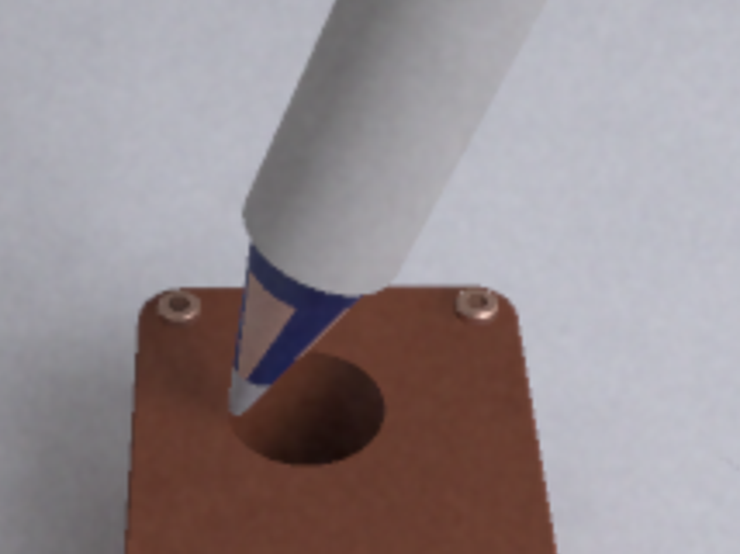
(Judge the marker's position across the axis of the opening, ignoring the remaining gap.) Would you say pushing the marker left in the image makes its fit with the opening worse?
Yes

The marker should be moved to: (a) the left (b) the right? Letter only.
b

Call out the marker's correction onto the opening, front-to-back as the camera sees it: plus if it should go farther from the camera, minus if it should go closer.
+2.7 mm

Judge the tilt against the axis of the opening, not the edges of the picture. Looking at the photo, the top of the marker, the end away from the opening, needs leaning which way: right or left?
left

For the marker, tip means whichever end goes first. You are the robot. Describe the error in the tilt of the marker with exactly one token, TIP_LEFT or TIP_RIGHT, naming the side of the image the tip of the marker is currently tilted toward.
TIP_LEFT

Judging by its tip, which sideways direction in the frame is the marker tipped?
Left
